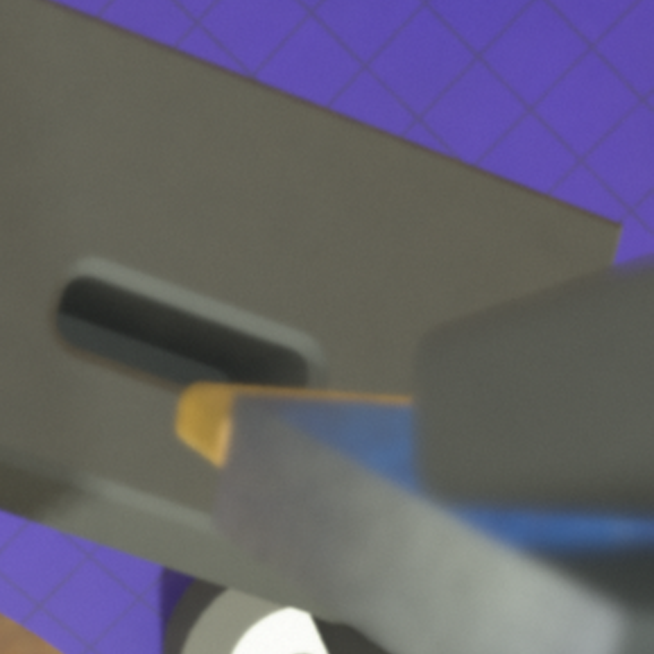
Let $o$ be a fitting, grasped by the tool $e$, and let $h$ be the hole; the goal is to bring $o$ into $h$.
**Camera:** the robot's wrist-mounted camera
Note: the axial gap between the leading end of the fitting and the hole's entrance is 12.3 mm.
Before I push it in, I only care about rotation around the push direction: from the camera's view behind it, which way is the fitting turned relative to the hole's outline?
Counterclockwise
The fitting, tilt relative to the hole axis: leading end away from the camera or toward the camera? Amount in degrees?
Away, 11 deg
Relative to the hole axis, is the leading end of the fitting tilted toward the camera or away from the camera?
Away
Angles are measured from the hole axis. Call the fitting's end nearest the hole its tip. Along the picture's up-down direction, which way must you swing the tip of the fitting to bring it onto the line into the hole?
Downward
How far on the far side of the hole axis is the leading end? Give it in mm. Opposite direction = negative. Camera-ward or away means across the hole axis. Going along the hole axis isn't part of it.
-1.6
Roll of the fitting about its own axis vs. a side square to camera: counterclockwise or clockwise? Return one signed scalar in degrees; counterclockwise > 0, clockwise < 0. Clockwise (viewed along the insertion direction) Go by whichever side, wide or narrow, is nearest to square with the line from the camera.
24
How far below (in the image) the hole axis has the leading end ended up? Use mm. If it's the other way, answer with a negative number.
4.9
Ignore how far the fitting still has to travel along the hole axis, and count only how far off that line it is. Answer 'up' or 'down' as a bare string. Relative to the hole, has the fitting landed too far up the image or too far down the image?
down
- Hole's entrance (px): (190, 345)
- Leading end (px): (316, 418)
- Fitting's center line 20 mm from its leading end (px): (580, 565)
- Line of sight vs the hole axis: 27 deg
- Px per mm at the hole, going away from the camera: 18.1
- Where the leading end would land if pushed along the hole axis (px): (188, 444)
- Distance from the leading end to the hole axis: 5.1 mm
